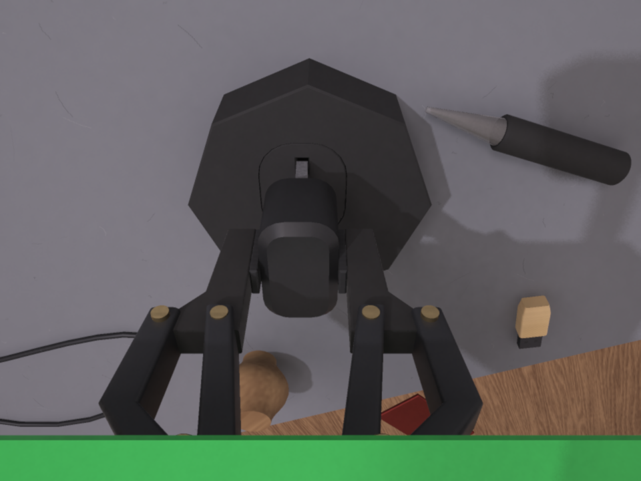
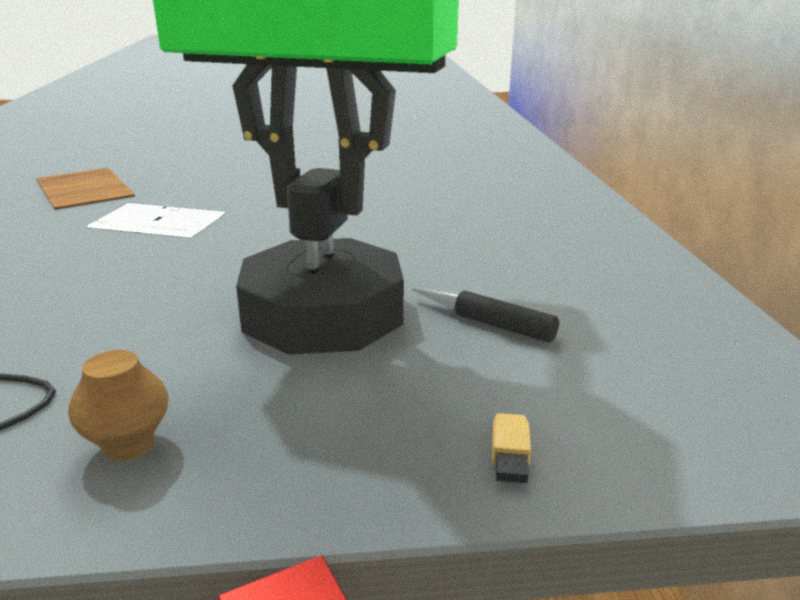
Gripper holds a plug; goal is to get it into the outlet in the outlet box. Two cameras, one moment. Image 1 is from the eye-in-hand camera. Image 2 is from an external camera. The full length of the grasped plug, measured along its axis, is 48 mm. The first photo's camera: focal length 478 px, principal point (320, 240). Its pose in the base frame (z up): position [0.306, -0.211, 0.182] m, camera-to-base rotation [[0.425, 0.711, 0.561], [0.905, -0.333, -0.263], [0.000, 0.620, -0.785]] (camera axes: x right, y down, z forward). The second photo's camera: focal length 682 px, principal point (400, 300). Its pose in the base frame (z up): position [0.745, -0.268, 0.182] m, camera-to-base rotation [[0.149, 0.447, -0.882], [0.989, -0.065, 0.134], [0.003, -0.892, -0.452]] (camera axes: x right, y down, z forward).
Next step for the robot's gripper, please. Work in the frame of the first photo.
It's lined up and straight, so push it straight in.

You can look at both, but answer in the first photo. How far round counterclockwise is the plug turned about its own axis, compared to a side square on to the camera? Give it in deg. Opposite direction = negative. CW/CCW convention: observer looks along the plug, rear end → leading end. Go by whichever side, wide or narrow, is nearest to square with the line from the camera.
3
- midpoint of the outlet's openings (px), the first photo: (303, 192)
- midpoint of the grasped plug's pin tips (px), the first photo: (303, 194)
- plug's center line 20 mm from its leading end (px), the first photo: (301, 225)
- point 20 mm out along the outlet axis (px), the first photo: (301, 223)
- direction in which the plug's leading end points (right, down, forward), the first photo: [0.00, -0.62, 0.79]
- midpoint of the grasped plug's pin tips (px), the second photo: (321, 260)
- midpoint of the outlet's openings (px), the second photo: (321, 263)
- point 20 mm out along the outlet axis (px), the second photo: (319, 229)
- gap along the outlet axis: 1.7 mm
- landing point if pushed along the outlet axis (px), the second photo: (321, 262)
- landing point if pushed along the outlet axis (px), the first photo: (303, 191)

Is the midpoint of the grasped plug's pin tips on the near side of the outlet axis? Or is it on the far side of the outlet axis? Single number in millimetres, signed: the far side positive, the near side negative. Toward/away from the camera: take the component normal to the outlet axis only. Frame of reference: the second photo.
0.2
